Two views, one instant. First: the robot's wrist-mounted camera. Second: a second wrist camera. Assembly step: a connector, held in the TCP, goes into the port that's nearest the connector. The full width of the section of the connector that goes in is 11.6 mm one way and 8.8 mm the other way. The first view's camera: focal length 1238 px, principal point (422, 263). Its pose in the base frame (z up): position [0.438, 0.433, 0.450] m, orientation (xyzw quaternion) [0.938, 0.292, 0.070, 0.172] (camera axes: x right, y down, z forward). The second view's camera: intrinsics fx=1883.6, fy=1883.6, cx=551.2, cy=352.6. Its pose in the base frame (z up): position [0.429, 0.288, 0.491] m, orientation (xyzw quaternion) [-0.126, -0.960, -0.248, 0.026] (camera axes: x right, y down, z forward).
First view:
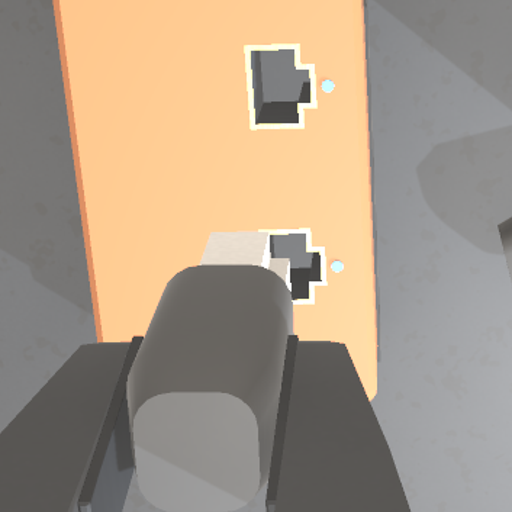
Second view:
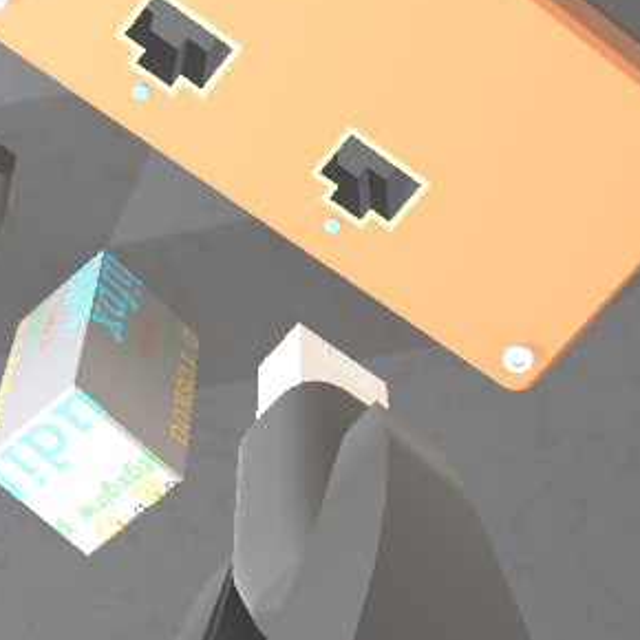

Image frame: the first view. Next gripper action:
Move the connector 3.5 mm left and 7.1 mm toward the camera. Then slide it straight in.
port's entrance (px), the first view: (274, 87)
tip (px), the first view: (242, 278)
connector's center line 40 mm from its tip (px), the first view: (199, 446)
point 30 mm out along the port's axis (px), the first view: (257, 137)
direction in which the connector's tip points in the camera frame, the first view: [-0.04, -0.35, 0.94]
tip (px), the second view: (323, 374)
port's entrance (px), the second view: (370, 178)
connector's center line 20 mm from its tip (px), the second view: (325, 477)
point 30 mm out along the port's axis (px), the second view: (377, 274)
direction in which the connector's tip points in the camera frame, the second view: [-0.12, -0.49, 0.87]
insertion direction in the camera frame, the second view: [-0.11, -0.47, 0.88]
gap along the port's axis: 62.7 mm
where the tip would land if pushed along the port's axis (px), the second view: (320, 149)
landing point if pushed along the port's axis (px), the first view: (283, 134)
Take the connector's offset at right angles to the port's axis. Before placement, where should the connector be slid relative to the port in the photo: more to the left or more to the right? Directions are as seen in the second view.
It should be slid more to the right.
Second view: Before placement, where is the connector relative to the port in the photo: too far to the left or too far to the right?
It's too far to the left.
